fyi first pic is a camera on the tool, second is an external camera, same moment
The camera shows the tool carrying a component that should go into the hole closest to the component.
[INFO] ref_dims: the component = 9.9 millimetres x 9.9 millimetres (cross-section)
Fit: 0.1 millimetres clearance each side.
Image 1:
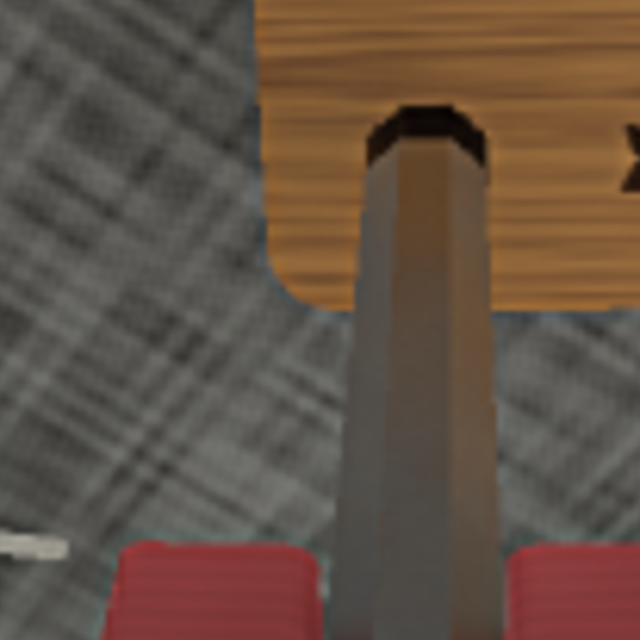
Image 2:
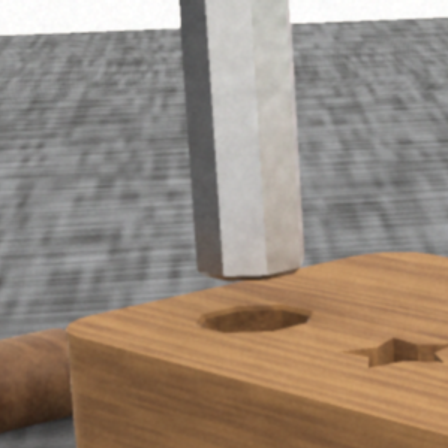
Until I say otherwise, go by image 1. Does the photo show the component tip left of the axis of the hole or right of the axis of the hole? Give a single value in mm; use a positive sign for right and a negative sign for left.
0.0
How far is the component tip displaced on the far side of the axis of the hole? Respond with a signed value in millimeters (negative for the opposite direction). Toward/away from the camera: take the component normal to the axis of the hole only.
0.0
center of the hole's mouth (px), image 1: (426, 161)
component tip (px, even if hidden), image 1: (426, 188)
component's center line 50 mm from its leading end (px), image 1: (416, 593)
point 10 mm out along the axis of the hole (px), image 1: (425, 219)
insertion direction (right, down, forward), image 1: [0.00, -0.33, 0.95]
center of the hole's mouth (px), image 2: (254, 318)
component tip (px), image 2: (251, 270)
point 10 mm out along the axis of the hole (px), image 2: (248, 217)
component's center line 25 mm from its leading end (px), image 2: (235, 10)
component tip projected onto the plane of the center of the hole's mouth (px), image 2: (254, 318)
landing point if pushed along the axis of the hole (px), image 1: (426, 161)
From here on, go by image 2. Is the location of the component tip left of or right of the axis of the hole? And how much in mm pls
0.0 mm
